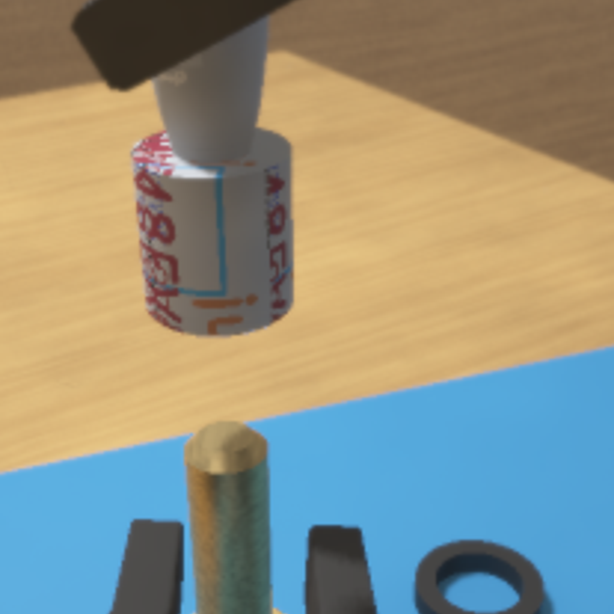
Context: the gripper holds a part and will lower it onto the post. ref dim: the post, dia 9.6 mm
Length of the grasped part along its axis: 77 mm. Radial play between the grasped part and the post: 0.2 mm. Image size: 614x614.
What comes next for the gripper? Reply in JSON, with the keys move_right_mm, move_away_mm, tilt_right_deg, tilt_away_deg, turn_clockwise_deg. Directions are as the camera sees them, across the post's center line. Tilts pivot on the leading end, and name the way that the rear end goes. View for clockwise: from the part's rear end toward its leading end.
{"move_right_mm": -0.2, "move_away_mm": 0.0, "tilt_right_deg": 0, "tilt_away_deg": 0, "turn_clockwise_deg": 0}

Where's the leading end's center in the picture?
(220, 302)

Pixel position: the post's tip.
(225, 436)

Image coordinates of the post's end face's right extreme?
(253, 434)

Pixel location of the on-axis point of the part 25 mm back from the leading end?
(206, 55)

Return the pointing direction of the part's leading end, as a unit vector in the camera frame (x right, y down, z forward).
[0.01, 0.84, 0.54]

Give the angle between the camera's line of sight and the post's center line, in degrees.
55°

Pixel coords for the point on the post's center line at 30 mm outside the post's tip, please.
(212, 180)

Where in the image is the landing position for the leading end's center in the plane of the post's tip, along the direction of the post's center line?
(227, 436)

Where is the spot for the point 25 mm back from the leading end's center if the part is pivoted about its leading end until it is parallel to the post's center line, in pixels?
(207, 55)
